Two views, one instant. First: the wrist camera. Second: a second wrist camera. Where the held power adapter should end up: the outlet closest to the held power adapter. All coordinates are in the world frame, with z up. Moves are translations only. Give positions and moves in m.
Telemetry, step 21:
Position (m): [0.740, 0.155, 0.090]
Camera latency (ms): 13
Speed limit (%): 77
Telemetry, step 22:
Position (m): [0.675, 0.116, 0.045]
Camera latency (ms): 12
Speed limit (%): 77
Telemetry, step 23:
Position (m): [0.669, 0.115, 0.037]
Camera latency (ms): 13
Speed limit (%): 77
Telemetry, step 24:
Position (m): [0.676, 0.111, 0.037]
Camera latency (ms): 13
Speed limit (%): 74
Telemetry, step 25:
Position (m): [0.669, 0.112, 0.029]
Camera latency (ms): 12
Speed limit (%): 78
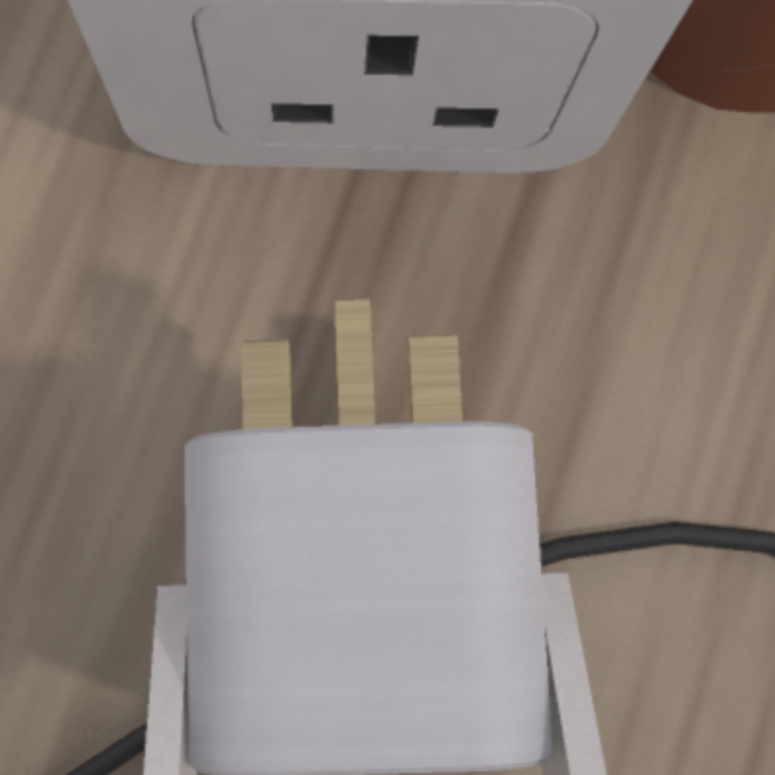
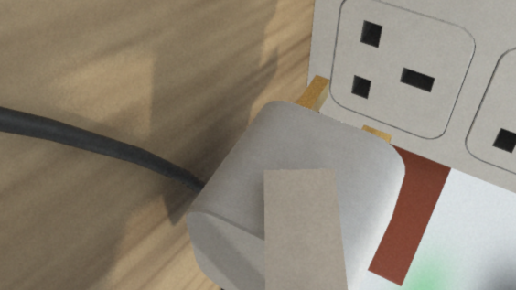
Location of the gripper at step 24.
[0.676, 0.111, 0.037]
